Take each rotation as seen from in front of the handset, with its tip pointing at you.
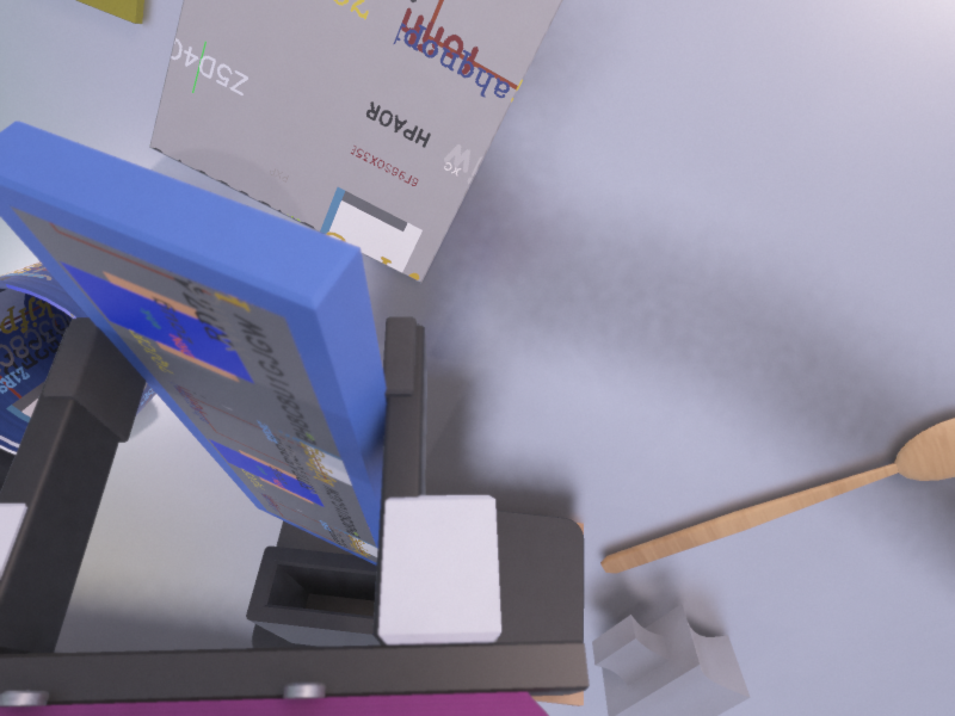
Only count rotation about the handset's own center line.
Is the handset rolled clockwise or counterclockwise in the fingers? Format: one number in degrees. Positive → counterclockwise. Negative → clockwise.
25
